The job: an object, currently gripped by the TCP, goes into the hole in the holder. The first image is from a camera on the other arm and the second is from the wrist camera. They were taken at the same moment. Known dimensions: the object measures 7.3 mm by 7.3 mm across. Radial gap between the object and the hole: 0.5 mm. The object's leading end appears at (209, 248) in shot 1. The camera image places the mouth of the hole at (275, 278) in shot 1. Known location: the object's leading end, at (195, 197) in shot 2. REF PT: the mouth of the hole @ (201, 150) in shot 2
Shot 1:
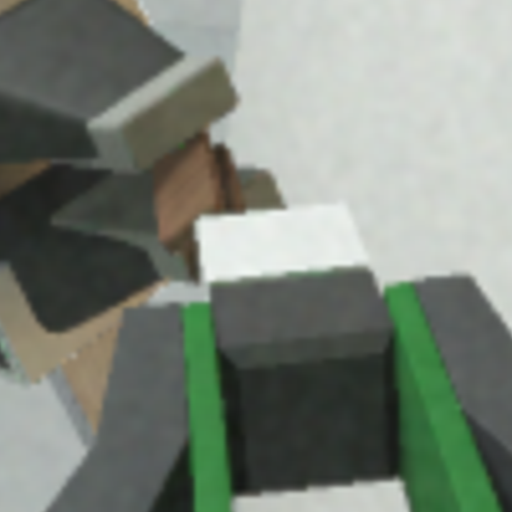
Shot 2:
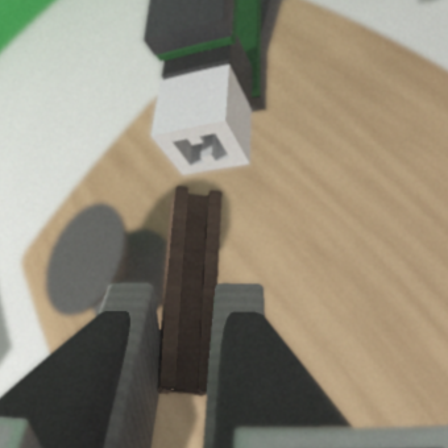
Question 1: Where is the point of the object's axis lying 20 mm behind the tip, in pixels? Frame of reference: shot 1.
(196, 179)
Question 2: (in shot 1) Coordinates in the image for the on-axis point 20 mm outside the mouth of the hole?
(255, 200)
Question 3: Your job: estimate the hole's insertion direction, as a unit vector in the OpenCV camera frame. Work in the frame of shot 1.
[0.05, 0.41, -0.91]
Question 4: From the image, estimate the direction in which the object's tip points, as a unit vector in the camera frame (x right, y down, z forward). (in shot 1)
[0.05, 0.41, -0.91]
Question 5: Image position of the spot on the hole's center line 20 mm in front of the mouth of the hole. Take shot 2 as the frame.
(194, 247)
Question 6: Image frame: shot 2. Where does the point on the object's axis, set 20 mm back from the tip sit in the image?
(187, 316)
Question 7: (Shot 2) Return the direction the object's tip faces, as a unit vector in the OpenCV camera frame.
[0.02, -0.98, 0.21]
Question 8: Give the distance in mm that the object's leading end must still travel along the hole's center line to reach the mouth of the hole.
13.8 mm
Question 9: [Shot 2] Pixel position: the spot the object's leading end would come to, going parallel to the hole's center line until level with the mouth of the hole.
(201, 130)
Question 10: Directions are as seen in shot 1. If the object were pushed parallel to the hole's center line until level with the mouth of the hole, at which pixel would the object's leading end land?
(219, 305)
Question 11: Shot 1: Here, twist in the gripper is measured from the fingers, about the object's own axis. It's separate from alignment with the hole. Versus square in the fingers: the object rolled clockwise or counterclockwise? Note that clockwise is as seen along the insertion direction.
Clockwise
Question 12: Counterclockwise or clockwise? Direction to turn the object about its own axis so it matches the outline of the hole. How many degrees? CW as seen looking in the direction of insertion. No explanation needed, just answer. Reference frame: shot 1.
31.8° counterclockwise
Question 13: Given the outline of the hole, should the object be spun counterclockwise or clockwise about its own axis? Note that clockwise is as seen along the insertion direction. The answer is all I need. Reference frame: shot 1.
Counterclockwise
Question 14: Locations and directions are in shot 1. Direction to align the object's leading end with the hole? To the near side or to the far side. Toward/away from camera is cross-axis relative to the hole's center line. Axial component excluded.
Near side
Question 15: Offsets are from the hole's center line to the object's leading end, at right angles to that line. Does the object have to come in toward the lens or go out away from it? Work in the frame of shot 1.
in
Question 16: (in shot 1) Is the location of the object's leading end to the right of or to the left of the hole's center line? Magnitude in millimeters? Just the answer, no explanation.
5.9 mm left
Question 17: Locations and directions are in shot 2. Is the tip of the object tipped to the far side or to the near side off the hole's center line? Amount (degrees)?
0.0°
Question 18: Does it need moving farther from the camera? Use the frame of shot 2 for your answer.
Yes.
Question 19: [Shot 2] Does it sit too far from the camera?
No.
